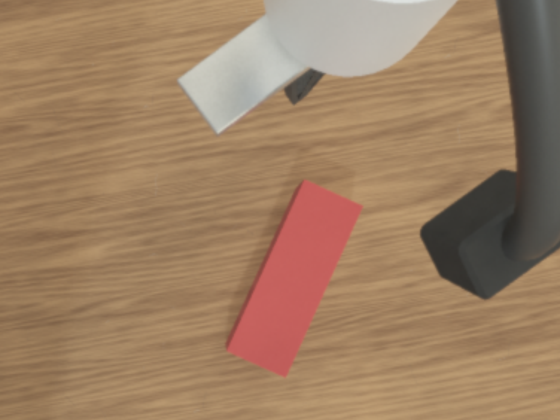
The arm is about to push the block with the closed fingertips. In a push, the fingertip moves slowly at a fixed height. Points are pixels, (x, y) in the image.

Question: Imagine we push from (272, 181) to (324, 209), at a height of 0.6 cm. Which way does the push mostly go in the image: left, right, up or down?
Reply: right

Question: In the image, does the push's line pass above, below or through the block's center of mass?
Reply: Above it

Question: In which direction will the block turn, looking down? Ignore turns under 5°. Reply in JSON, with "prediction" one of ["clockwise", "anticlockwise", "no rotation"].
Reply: {"prediction": "clockwise"}
